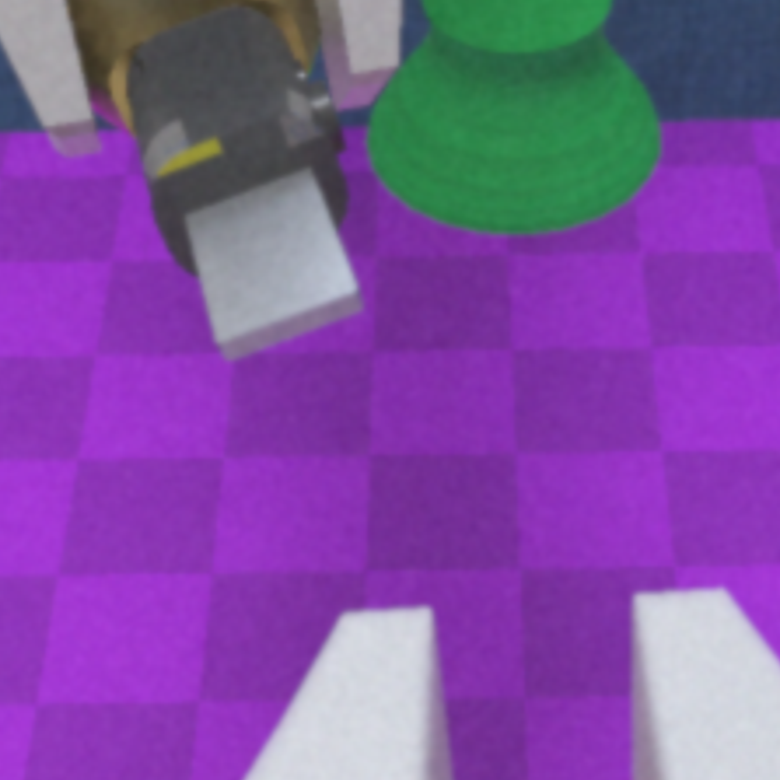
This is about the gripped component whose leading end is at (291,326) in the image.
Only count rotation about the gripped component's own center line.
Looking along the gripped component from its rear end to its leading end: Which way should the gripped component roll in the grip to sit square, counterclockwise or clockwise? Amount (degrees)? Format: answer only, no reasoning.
12° counterclockwise
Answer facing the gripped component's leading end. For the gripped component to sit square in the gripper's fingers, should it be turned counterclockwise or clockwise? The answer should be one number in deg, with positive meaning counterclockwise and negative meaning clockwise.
-12
